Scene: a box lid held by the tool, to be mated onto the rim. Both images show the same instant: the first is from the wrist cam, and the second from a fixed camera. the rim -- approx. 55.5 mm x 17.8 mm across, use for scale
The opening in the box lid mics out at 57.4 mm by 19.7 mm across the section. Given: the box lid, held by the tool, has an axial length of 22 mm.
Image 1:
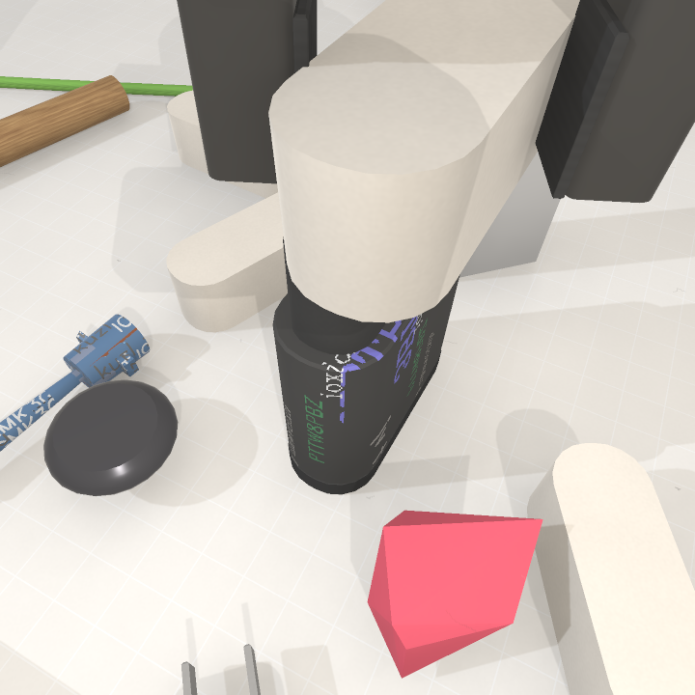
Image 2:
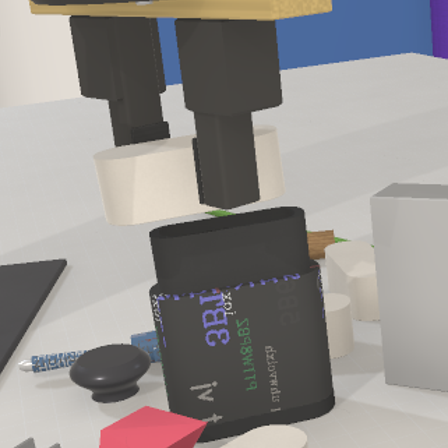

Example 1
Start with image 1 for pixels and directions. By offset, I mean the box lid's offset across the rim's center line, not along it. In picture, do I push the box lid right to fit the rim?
No
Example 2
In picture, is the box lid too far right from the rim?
Yes
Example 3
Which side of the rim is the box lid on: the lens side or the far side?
the lens side
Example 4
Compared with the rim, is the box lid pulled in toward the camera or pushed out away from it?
Pulled in
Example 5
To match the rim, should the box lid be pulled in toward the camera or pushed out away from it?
Pushed out
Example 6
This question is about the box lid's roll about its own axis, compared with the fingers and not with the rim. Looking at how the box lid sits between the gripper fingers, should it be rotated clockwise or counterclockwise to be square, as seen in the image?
Counterclockwise
